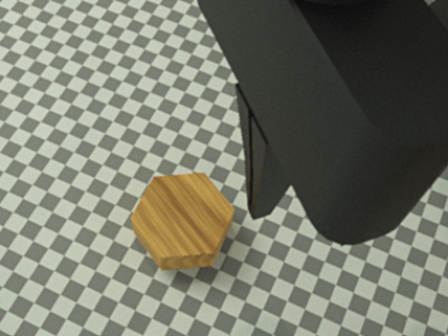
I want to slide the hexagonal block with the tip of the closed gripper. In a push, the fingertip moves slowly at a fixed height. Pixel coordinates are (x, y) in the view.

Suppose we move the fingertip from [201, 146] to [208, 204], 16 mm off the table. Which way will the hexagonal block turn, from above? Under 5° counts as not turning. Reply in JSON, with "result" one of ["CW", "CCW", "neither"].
{"result": "CW"}
